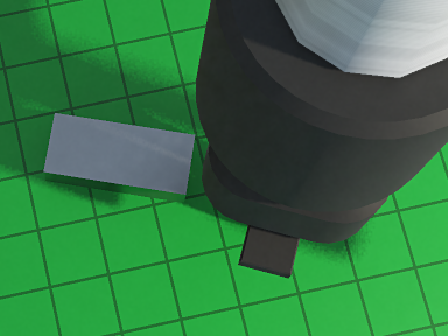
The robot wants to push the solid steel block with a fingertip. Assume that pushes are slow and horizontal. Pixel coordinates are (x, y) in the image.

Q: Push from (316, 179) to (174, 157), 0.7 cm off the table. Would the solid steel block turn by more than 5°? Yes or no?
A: No
